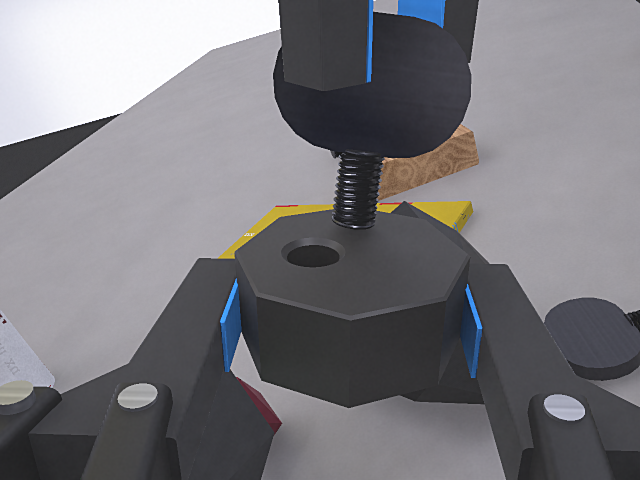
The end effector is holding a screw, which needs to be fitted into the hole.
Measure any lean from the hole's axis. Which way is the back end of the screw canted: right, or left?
It's canted right.

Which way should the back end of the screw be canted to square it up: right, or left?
It should be canted left.

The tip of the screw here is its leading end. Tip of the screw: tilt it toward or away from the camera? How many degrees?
Away, 5.7°

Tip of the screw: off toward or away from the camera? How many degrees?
Toward, 5.7°

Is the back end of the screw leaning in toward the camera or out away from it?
away

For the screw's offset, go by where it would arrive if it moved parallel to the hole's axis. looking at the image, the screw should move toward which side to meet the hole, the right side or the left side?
the left side

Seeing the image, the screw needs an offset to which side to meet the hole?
The left

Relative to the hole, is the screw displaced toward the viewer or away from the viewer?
Away from the viewer

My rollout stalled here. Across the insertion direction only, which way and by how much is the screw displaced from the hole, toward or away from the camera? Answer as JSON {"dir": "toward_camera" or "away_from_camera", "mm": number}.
{"dir": "away_from_camera", "mm": 9.1}

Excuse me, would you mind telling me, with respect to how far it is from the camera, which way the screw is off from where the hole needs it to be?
Too far from the camera
